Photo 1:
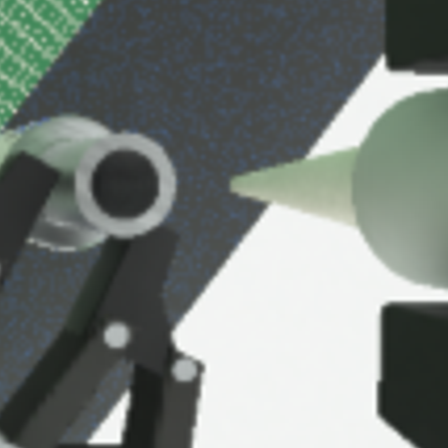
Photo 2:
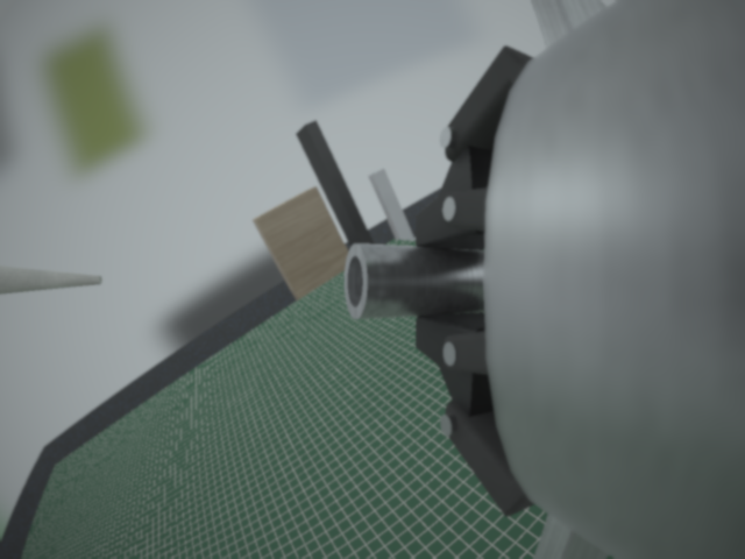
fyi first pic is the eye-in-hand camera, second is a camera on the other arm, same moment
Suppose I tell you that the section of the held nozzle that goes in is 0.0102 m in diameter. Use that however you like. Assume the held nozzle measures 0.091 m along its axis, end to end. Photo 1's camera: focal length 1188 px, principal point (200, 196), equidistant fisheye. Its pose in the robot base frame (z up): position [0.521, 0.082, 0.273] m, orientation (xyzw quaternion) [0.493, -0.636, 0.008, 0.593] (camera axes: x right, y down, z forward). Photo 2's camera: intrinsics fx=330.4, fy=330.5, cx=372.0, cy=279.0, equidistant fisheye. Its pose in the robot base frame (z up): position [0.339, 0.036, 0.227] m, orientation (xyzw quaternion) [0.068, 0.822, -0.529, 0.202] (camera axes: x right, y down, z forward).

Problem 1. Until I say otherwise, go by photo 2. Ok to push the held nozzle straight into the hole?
Yes. It's lined up and straight, so guide it straight in.

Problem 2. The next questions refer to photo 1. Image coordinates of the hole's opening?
(125, 184)

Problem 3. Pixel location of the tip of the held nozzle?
(237, 184)

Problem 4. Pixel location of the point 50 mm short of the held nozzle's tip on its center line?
(415, 187)

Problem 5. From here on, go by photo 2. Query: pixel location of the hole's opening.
(354, 281)

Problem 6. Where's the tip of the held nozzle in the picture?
(100, 280)

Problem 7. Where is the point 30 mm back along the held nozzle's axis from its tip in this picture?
(13, 280)

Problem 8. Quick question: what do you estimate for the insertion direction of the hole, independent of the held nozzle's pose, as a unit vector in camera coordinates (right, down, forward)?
[0.94, 0.00, 0.35]

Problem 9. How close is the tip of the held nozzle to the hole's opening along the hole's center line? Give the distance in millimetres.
63 mm

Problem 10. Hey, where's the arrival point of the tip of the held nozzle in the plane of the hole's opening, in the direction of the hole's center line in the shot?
(353, 280)

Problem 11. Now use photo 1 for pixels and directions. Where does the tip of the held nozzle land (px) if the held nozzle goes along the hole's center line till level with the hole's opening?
(128, 182)

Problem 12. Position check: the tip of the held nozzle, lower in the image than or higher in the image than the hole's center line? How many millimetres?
0 mm
